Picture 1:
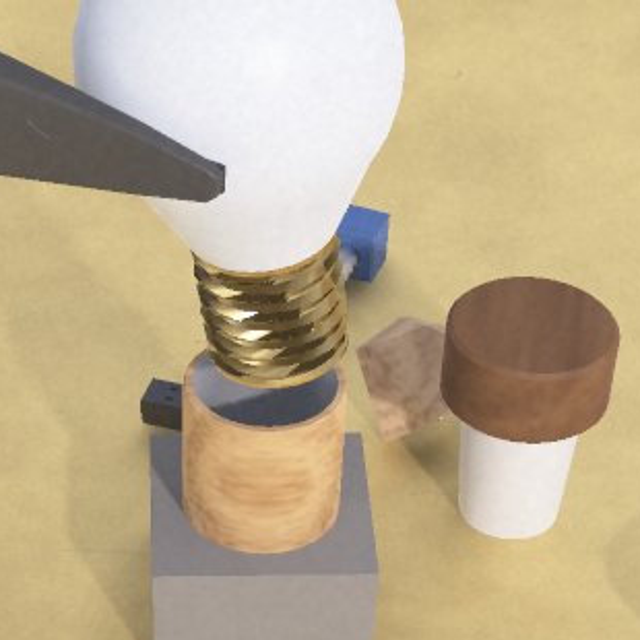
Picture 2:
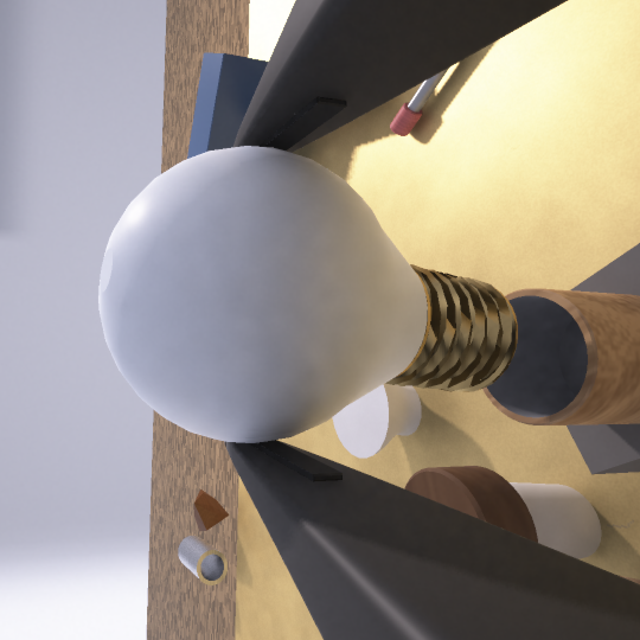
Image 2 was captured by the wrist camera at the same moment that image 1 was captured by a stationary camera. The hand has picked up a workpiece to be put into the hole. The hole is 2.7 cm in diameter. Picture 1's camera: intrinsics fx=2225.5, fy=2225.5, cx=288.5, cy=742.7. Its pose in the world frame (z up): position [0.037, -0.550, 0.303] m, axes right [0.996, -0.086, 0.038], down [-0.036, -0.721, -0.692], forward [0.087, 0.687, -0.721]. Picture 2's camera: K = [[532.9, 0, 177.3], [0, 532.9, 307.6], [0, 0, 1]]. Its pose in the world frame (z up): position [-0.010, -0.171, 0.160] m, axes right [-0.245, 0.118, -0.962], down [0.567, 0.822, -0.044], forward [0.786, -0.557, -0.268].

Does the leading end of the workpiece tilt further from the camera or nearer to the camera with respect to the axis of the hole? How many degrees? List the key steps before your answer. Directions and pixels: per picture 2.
Leading end at [466, 336]
50 mm back along its center line: [278, 302]
If it were straight, that would be at [262, 329]
The difference has a component of 12.8 px nearer to the camera
At about 2.24 px/mm, that's 12.8 / 2.24 = 5.7 mm
Its tail end leans asin(5.7 / 50) = 7° that way, so its leading end points further from the camera
So: Further, 7°
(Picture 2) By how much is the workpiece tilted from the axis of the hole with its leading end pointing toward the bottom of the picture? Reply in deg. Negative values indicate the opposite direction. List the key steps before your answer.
Leading end at [466, 336]
50 mm back along its center line: [278, 302]
If it were straight, that would be at [262, 329]
The difference has a component of 26.6 px toward the top of the picture
At about 5.11 px/mm, that's 26.6 / 5.11 = 5.2 mm
Its tail end leans asin(5.2 / 50) = 6° that way, so its leading end points toward the bottom of the picture
So: +6
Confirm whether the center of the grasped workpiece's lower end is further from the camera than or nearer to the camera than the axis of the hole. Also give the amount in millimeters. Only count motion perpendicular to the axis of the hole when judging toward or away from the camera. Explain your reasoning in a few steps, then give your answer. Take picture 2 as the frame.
Picture 2: leading end at [466, 336], hole at [526, 356]
Picture 1: leading end at [279, 346], hole at [265, 381]
Let g be the gap along the axis, d the offset away from picture 2's camera, and s the offset downward in picture 2
s ≈ -3.9 mm
In picture 2 it looks 11.3 mm out along the axis: 0.66 g + 0.75 d + 0.02 s = 11.3
In picture 1 it looks 6.3 mm out along the axis: 0.8 g - 0.27 d + 0.54 s = 6.3
Solving: g = 12.0 mm, d = 4.6 mm
So: Further, 4.6 mm
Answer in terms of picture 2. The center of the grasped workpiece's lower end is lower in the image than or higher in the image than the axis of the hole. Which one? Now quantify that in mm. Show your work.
Leading end at [466, 336], hole at [526, 356]
Gap along the axis ≈ 12.1 mm
Pushed straight in, it lands at [509, 338]
Its miss has a component of 17.3 px toward the top of the picture
Scale that way ≈ 4.41 px/mm
Offset = 17.3 / 4.41 = 3.9 mm
So: Higher, 3.9 mm
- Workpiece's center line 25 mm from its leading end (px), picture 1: [263, 230]
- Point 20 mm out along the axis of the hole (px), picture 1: [268, 290]
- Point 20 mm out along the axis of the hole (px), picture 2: [452, 354]
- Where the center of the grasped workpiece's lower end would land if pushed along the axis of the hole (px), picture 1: [277, 400]
